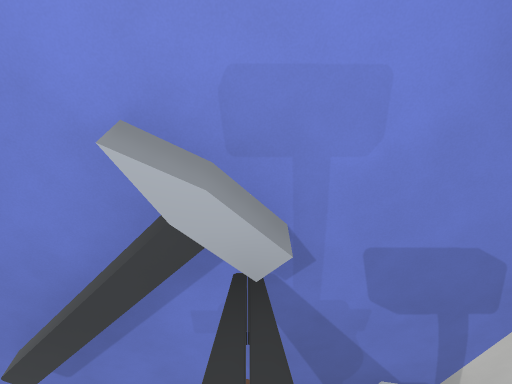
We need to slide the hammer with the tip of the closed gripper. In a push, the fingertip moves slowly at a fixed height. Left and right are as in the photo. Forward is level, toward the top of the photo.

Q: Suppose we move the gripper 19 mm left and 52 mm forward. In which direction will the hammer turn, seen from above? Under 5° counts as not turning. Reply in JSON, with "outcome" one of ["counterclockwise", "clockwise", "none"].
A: {"outcome": "counterclockwise"}

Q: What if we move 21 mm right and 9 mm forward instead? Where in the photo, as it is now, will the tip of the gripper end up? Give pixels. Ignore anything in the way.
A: (292, 263)

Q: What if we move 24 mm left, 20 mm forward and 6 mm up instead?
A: (190, 258)

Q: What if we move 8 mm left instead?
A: (230, 278)
